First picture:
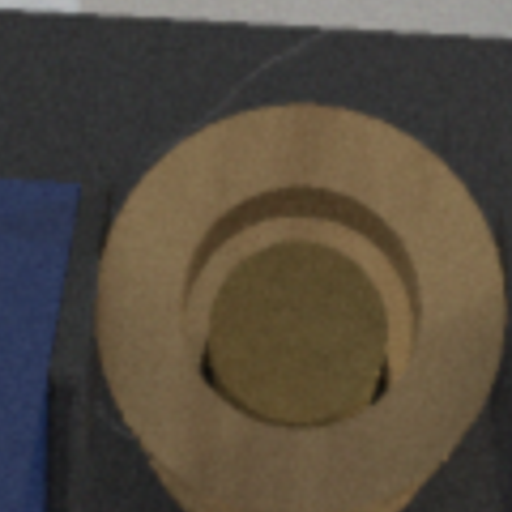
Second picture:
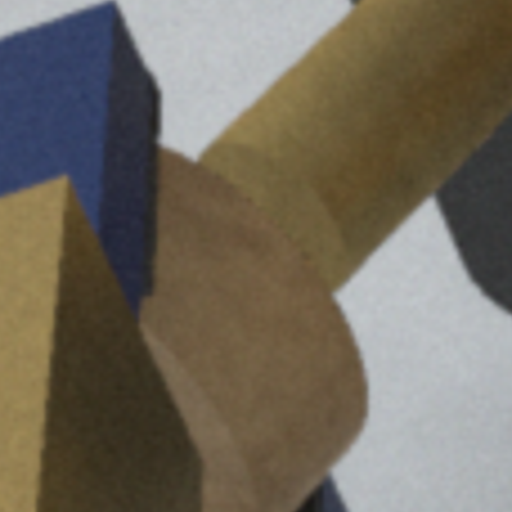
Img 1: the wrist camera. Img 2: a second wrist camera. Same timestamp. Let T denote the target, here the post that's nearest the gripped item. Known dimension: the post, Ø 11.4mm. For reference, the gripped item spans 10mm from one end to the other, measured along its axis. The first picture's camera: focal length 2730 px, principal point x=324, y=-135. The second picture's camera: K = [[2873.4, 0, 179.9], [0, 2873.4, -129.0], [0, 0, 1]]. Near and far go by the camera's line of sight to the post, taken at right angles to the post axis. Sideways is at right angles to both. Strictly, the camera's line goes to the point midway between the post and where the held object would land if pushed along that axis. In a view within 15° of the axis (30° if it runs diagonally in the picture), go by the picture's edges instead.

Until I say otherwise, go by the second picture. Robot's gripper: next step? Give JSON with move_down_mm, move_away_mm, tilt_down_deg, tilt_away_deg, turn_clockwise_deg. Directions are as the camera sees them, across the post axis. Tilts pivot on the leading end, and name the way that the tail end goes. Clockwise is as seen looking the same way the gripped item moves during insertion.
{"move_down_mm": -0.5, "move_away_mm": 0.7, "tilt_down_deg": 0, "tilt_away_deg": 0, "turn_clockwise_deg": 0}
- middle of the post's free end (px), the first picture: x=298, y=330
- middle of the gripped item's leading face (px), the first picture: x=298, y=329
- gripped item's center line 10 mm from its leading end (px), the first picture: x=300, y=306
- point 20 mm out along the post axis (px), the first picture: x=302, y=282
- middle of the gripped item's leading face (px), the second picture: x=206, y=296
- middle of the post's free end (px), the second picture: x=270, y=220
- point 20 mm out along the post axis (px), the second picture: x=46, y=442
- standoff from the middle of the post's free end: 7.0 mm
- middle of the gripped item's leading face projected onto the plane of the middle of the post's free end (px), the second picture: x=281, y=221
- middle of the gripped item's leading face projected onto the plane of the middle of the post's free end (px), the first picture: x=297, y=344
